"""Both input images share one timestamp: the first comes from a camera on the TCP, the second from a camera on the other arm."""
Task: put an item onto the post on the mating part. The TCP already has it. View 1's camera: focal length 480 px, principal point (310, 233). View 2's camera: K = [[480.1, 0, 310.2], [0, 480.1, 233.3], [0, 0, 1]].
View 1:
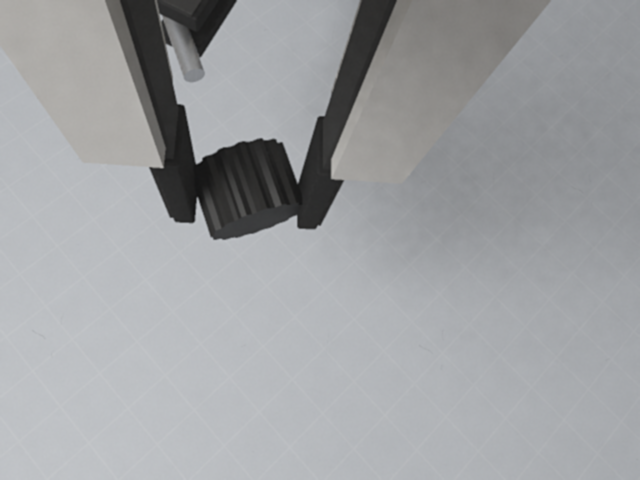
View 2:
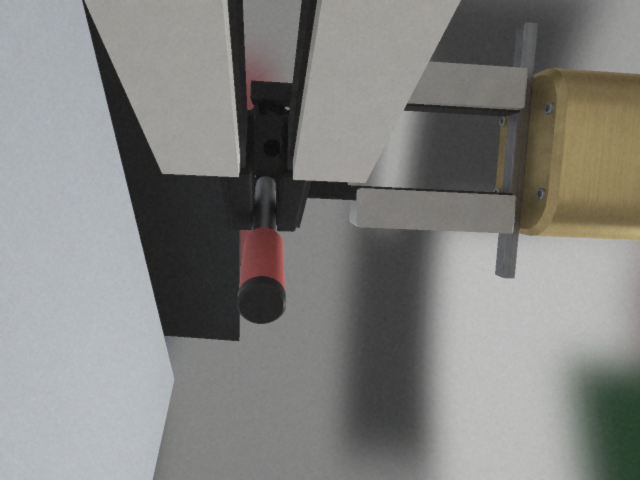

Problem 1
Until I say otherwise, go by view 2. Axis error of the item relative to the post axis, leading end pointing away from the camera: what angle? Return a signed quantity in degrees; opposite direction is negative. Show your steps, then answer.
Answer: Leading end at (272, 148)
20 mm back along its center line: (269, 134)
If it were straight, that would be at (272, 134)
The difference has a component of 0.2 px farther from the camera
At about 2.2 px/mm, that's 0.2 / 2.2 = 0.1 mm
Its back end leans asin(0.1 / 20) = 0° that way
Answer: 0

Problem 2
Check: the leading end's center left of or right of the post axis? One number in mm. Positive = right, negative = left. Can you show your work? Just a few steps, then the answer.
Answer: Leading end at (272, 148), post at (265, 185)
Gap along the axis ≈ 33.0 mm
Pushed straight on, it lands at (272, 176)
Its miss has a component of 6.1 px right
Scale that way ≈ 2.87 px/mm
Offset = 6.1 / 2.87 = 2.1 mm
Answer: 2.1

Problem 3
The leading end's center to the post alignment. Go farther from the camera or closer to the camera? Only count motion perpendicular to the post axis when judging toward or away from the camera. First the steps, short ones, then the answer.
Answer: View 2: leading end at (272, 148), post at (265, 185)
View 1: leading end at (237, 161), post at (194, 75)
Let g be the gap along the axis, d the offset away from view 2's camera, and s the offset to the right in view 2
s ≈ 2.1 mm
In view 2 it looks 15.4 mm out along the axis: 0.37 g - 0.93 d + 0.02 s = 15.4
In view 1 it looks 26.7 mm out along the axis: 0.84 g - 0.07 d - 0.54 s = 26.7
Solving: g = 32.8 mm, d = -3.4 mm
Answer: Farther

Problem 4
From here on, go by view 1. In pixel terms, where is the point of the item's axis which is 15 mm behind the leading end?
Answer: (253, 206)

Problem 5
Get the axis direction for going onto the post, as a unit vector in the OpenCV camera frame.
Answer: [-0.35, -0.91, 0.20]

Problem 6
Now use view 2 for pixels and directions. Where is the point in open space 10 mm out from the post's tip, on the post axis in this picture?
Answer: (266, 175)

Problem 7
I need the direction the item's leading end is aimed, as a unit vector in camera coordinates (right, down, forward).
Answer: [0.14, 0.45, -0.88]

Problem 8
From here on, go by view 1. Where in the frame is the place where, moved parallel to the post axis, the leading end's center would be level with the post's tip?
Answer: (204, 69)

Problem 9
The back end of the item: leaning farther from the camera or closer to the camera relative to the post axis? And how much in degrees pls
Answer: 4° farther
